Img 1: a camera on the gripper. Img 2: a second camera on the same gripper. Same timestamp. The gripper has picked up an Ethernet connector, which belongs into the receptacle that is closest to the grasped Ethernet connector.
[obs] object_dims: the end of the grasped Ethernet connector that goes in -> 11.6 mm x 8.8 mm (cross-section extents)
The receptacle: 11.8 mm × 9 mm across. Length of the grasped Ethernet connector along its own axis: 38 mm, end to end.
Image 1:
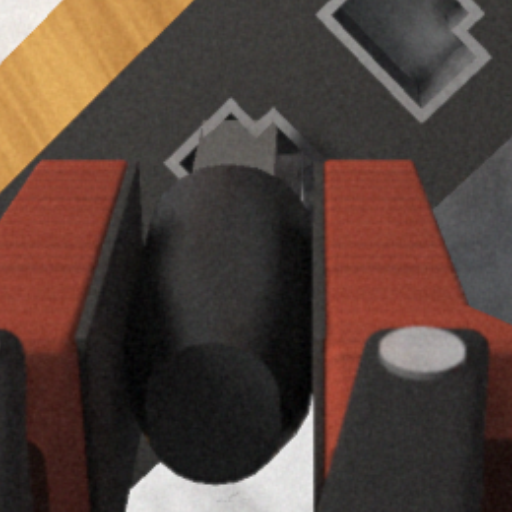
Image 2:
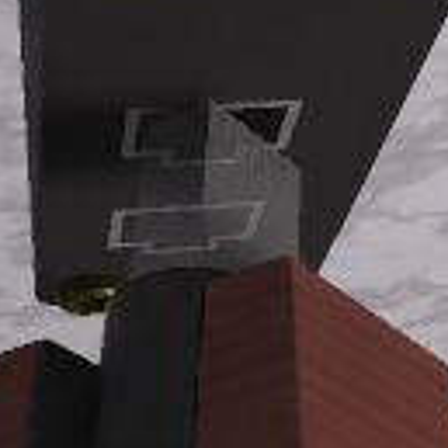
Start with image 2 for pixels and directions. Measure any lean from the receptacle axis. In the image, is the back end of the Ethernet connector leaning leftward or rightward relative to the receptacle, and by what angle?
Leftward, 9°
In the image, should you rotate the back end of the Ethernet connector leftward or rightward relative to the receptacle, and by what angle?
Rightward, 9°
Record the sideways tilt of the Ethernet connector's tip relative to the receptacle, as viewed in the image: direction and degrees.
Right, 9°
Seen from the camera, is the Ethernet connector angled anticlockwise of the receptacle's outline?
No
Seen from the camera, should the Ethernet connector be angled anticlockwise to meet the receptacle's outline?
Yes
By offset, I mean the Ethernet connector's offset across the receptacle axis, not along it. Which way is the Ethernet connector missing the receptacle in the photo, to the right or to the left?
It's missing it to the right.
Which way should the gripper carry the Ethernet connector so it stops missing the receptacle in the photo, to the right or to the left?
It should carry it to the left.
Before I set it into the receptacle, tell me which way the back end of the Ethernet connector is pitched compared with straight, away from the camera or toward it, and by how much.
Toward the camera by 9°
